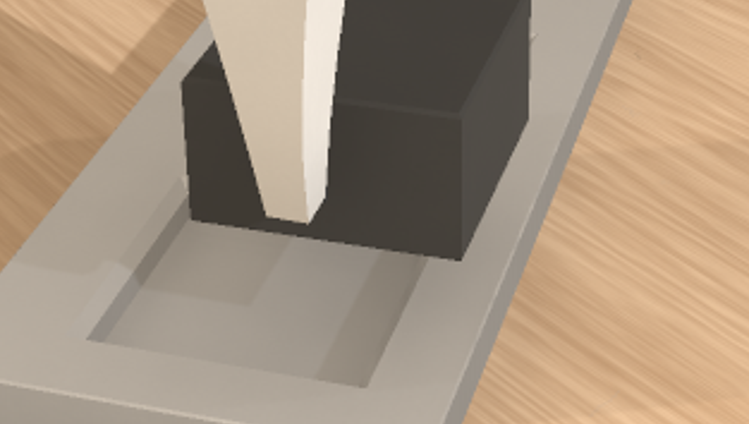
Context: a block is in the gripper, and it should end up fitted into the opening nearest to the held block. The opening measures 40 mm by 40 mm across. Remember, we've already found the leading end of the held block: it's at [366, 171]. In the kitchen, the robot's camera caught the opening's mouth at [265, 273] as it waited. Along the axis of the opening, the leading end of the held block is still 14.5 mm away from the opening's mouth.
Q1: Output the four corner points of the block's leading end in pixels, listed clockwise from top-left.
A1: [286, 92], [523, 124], [458, 261], [196, 221]
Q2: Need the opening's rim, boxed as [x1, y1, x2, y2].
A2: [83, 183, 432, 377]
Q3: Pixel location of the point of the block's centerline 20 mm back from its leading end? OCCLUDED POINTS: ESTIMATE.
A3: [364, 49]
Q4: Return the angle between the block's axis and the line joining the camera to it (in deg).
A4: 59°
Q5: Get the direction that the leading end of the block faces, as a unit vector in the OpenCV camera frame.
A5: [-0.01, 0.89, 0.46]
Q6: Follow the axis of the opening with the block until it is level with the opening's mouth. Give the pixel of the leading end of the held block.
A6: [367, 254]
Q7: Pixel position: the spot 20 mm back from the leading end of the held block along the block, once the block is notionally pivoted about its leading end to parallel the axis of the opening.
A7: [366, 50]
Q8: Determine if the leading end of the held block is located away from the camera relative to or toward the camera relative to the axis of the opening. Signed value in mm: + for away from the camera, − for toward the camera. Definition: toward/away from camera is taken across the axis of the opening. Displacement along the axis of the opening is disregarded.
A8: 4.3
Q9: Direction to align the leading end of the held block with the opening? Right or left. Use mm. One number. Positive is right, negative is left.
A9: -15.0
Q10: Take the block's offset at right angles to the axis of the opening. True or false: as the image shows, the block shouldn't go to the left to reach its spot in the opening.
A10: False
